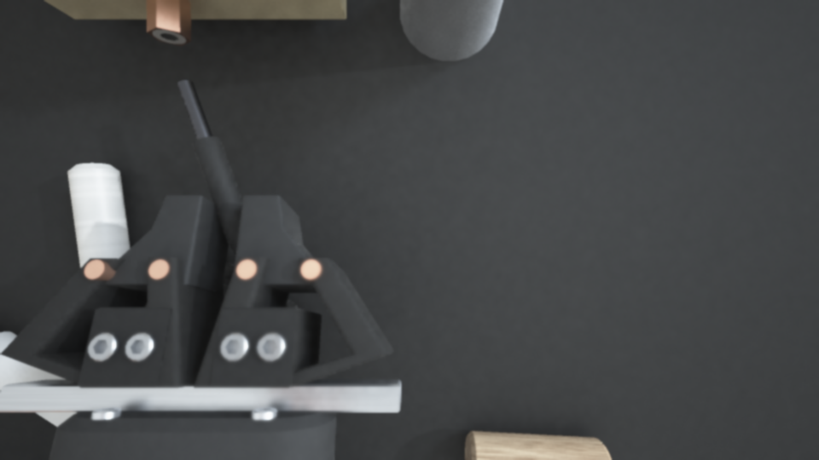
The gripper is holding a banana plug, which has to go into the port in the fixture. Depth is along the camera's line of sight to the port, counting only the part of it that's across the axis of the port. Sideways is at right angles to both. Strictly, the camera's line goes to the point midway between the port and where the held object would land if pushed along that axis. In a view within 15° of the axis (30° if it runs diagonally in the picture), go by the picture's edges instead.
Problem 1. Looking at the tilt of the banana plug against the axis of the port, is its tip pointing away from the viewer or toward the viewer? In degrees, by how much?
12° away
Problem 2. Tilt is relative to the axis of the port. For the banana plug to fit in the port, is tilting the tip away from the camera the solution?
No
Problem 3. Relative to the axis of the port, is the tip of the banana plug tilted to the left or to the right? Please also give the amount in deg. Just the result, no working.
16° left
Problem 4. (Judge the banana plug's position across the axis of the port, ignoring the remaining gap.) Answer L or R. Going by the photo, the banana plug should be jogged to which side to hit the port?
L
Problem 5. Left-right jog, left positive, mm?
3 mm
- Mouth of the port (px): x=169, y=37
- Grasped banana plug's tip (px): x=184, y=81
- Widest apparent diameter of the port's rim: 19 px
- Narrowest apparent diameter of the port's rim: 6 px
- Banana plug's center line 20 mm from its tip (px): x=208, y=148
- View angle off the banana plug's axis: 62°
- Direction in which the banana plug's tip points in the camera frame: [-0.34, -0.94, 0.00]
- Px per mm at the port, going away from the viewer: 1.5
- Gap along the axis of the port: 0.012 m
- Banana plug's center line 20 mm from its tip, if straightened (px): x=185, y=153
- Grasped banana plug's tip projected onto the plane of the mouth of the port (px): x=183, y=37
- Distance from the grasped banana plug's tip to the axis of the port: 0.004 m
